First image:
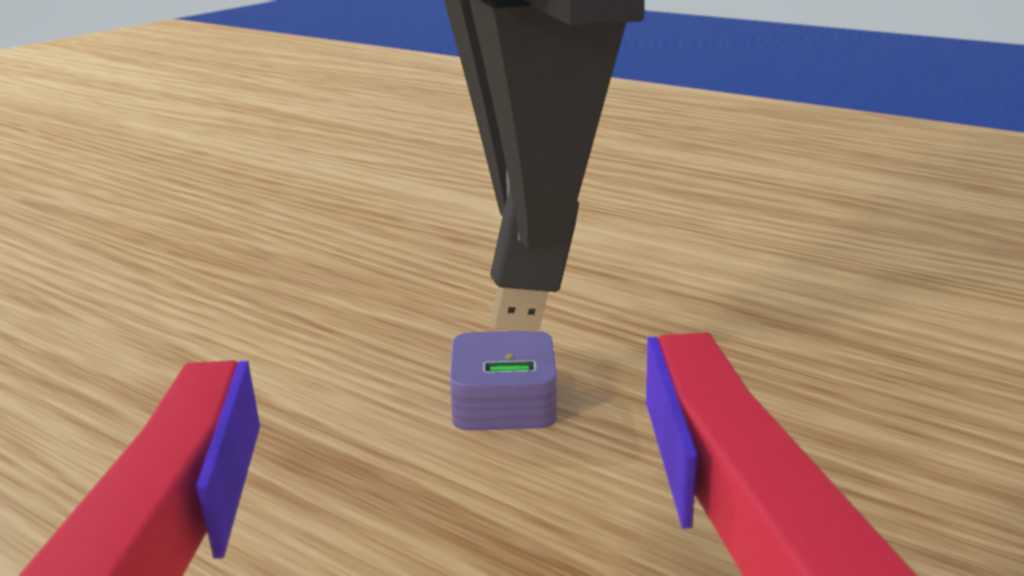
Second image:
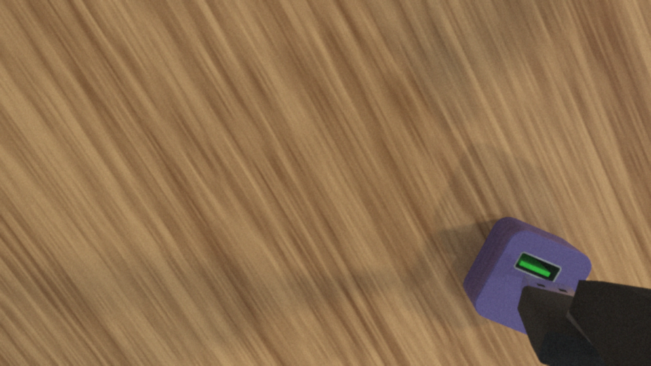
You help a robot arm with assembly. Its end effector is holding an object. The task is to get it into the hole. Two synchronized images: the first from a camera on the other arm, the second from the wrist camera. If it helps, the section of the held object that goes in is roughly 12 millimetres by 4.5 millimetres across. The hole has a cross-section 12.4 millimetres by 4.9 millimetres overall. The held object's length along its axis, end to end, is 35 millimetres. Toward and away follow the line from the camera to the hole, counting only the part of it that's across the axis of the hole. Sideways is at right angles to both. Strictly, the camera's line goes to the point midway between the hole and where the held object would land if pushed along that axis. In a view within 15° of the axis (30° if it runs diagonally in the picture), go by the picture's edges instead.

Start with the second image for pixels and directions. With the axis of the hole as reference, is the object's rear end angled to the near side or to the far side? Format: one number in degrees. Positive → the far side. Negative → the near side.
-12
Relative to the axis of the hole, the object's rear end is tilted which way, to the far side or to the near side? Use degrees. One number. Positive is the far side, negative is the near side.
-12
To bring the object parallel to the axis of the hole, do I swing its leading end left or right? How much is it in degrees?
6° left
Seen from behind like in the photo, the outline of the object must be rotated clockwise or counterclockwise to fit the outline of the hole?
clockwise
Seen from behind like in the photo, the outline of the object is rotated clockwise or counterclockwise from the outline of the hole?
counterclockwise
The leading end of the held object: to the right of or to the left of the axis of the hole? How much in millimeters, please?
2 mm left
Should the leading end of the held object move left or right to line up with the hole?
right
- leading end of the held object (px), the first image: [514, 327]
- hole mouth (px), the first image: [509, 366]
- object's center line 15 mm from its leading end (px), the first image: [527, 273]
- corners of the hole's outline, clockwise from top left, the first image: [485, 362], [533, 361], [534, 370], [484, 371]
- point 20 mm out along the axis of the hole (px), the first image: [507, 294]
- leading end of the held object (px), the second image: [544, 287]
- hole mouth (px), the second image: [537, 267]
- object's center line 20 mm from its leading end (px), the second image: [564, 321]
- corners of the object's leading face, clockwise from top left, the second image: [523, 274], [570, 285], [566, 300], [519, 289]
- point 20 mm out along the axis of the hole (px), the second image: [572, 301]
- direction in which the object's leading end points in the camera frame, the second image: [0.25, -0.15, 0.96]
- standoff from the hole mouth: 10 mm
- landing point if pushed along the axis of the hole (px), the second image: [529, 271]
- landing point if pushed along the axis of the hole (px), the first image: [515, 362]
